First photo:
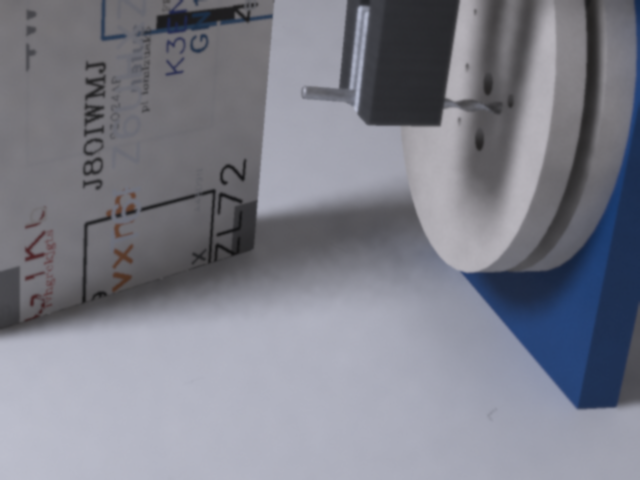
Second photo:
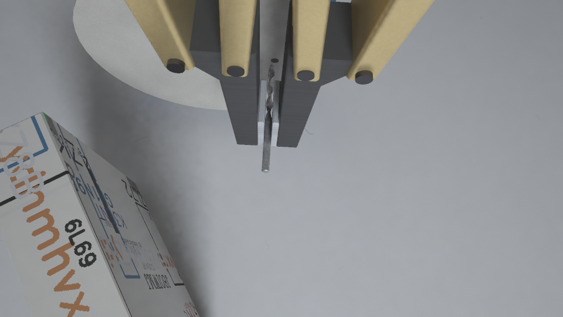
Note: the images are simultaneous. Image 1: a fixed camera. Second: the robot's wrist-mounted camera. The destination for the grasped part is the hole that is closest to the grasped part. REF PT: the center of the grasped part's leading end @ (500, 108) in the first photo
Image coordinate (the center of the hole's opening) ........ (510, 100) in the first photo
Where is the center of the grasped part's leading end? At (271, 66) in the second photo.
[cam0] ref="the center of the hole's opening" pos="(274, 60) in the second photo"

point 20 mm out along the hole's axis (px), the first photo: (432, 99)
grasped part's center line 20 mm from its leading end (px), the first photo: (423, 102)
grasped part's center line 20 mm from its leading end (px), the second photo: (269, 106)
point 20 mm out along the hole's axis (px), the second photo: (272, 101)
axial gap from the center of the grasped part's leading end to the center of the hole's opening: 2 mm
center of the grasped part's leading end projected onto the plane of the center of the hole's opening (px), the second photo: (272, 63)
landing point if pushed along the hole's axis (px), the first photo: (507, 108)
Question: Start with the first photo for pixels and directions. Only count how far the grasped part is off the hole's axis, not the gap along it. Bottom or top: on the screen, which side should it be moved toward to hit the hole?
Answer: top
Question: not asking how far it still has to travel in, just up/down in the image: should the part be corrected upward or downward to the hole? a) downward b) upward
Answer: b
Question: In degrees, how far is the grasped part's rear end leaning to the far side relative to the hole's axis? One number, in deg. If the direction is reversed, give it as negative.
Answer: -0.4
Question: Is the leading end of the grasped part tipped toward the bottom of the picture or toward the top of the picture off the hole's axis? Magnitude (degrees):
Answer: down, 3.3 deg
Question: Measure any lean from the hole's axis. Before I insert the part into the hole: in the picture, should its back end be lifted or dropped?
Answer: Dropped
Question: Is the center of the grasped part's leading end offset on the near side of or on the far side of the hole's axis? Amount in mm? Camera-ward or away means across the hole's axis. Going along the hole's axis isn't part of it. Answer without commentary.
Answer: far side, 2 mm
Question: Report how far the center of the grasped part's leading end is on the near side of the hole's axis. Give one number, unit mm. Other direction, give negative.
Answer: -2
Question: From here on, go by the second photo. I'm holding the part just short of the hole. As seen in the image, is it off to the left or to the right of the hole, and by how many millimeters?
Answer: To the left, 1 mm
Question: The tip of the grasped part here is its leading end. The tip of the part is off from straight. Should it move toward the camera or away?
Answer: toward
